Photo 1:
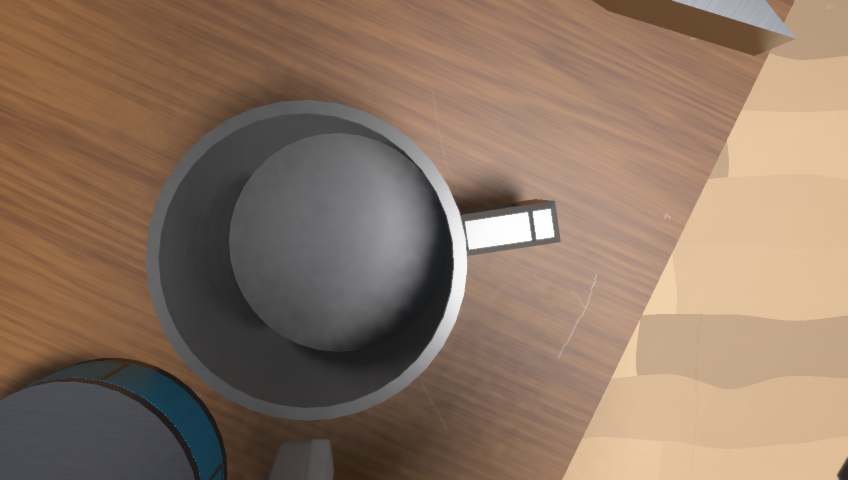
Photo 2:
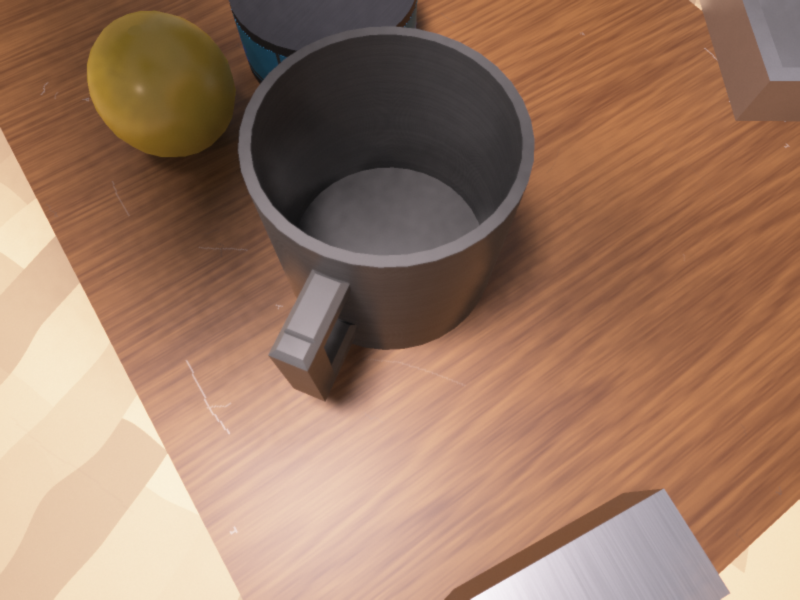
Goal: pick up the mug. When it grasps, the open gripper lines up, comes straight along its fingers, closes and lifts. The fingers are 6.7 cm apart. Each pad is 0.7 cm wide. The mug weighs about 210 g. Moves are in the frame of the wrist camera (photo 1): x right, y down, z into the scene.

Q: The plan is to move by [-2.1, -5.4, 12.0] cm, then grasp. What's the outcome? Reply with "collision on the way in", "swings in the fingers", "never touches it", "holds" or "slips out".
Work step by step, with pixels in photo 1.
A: Open fingertips: [310, 149] and [539, 151]
Their height above the table: 5.6 cm
Way in: clear.
The fingers overlap it by 2.4 cm from their tips.
Width at the pads: 1.8 cm
Once gripped, the pads press on it head-on.
Weight: about 210 g
Center of mass: [345, 246]
The pads can hold that.
Answer: holds

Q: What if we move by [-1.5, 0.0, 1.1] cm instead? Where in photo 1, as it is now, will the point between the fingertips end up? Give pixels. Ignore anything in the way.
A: [468, 433]
